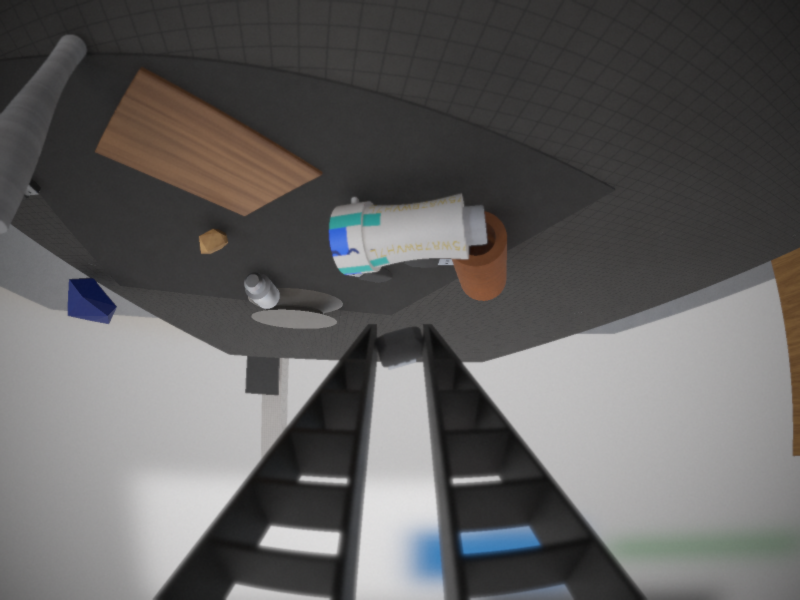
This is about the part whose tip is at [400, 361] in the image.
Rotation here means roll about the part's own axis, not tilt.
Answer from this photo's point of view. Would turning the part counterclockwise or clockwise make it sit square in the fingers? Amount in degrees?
clockwise, 16°
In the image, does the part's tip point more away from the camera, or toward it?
away
